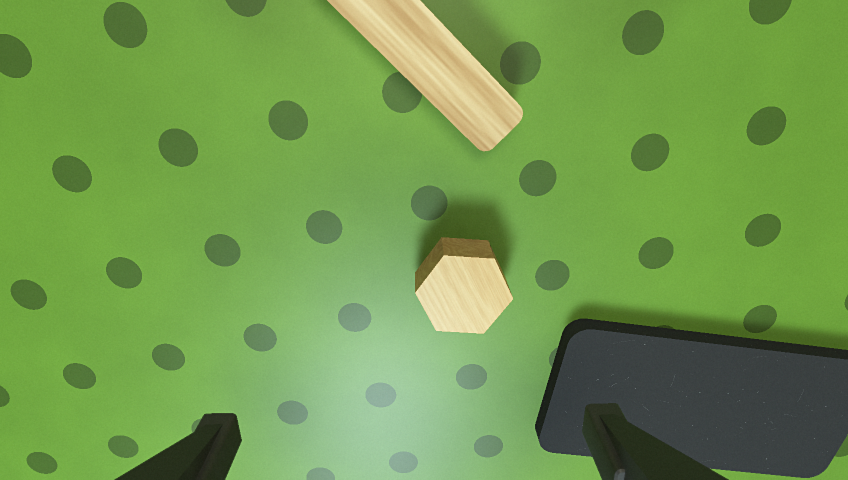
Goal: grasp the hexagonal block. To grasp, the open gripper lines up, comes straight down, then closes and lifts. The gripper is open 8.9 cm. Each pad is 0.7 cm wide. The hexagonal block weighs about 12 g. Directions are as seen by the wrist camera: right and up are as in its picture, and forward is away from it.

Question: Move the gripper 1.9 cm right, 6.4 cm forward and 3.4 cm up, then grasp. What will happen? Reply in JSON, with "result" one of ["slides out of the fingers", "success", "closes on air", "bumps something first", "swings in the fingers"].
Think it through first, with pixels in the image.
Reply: Open fingertips: (349, 277) and (578, 272)
Their height above the table: 2.3 cm
Way in: clear.
Between the pads: nothing. They close 0.4 cm short of it.
Answer: {"result": "closes on air"}
